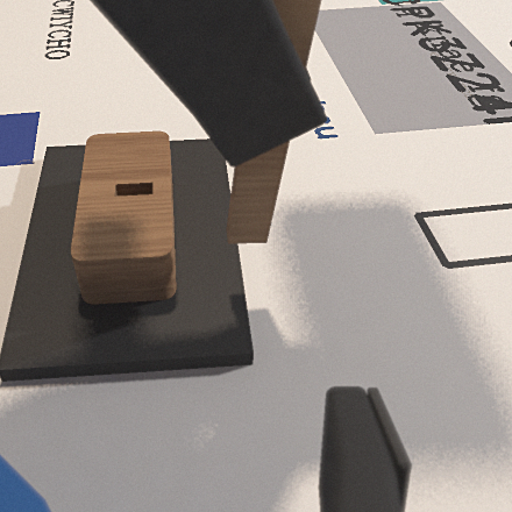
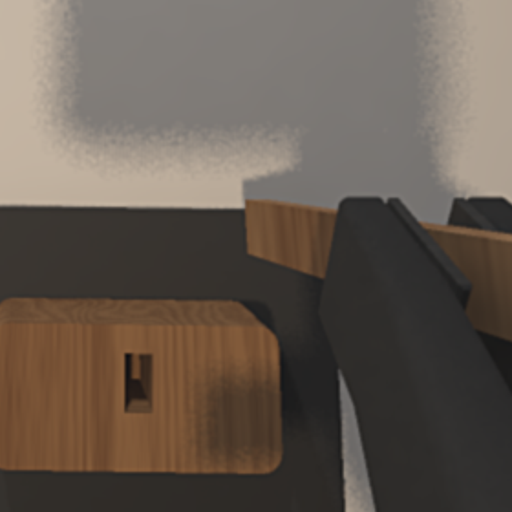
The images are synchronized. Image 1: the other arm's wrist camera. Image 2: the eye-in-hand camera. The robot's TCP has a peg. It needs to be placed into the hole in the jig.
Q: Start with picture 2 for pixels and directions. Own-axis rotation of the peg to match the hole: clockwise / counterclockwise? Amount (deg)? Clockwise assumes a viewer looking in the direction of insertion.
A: clockwise, 1°
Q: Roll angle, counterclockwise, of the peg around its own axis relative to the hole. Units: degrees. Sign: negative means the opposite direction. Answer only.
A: 1
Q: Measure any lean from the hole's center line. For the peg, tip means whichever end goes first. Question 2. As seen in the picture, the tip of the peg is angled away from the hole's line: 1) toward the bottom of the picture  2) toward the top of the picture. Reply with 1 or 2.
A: 1
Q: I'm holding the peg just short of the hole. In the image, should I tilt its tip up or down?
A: Up
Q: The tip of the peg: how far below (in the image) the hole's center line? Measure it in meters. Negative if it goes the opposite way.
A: -0.034
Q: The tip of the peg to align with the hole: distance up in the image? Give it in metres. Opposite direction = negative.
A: -0.034
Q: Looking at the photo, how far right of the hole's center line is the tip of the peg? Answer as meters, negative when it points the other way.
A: 0.027
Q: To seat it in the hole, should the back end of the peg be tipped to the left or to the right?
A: left
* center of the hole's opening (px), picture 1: (133, 189)
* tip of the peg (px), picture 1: (246, 236)
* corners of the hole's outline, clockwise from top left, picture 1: (115, 184), (152, 182), (152, 194), (114, 196)
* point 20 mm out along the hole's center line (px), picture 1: (127, 139)
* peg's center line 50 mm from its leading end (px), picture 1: (269, 103)
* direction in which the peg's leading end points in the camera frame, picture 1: [-0.06, 0.62, 0.78]
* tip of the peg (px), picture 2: (257, 226)
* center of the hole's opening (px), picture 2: (138, 383)
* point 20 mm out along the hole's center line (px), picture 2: (154, 425)
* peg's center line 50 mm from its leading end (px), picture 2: (410, 262)
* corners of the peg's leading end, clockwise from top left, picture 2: (244, 199), (267, 199), (271, 252), (248, 253)
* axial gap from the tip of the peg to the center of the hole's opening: 0.002 m
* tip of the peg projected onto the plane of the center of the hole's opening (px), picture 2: (254, 224)
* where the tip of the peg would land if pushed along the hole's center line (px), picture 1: (246, 240)
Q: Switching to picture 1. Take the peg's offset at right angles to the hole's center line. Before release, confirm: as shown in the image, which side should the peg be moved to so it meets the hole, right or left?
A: Left
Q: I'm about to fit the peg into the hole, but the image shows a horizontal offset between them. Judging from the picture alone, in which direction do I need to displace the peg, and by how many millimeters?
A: Left, 34 mm.
